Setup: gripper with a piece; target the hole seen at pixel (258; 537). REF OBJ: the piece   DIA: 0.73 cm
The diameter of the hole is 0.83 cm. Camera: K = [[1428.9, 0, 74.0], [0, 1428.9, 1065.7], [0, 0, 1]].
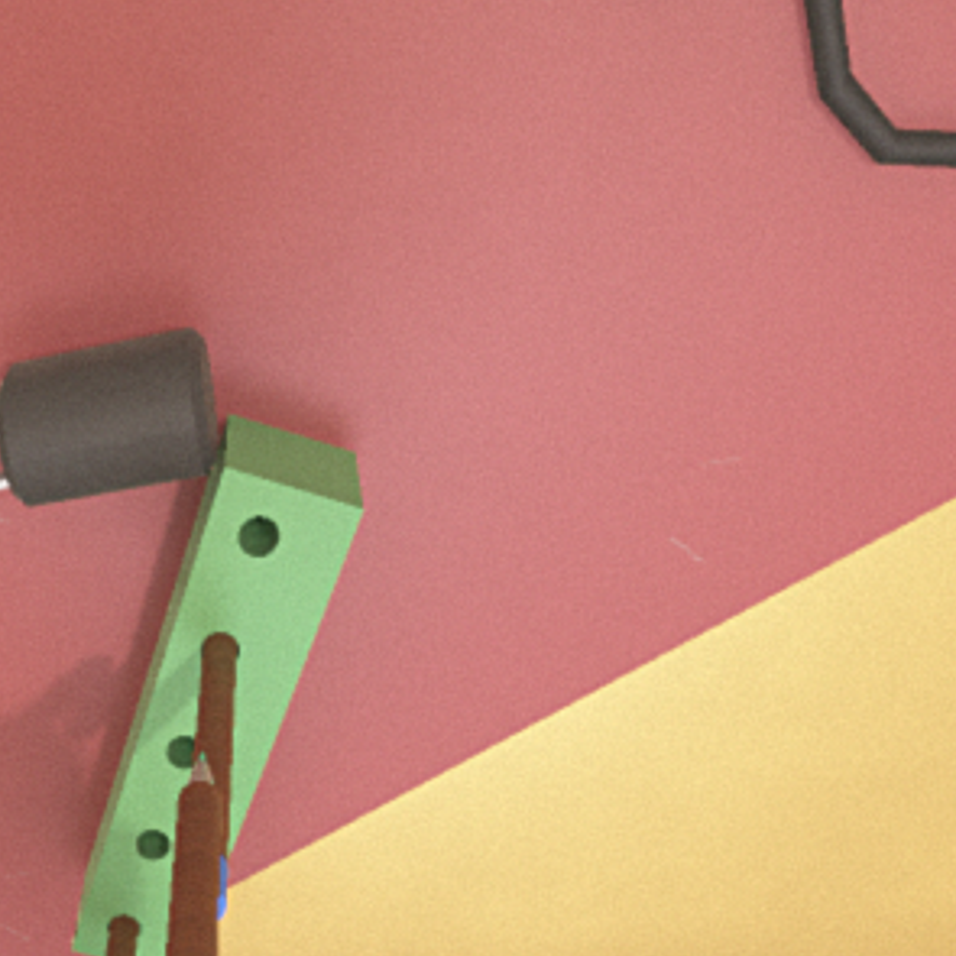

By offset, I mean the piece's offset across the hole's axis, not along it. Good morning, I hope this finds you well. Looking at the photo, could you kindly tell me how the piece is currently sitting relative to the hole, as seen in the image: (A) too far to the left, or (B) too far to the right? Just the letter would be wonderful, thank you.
A
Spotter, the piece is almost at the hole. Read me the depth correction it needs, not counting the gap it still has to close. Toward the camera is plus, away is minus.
+16.3 mm
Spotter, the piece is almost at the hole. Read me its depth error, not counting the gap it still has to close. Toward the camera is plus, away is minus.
-16.3 mm
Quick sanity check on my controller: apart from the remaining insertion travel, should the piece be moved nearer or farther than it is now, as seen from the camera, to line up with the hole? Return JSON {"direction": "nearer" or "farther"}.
{"direction": "nearer"}
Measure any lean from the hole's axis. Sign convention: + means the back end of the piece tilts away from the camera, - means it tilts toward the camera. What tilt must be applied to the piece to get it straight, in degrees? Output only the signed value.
+3
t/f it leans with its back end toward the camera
true
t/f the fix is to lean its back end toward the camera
false
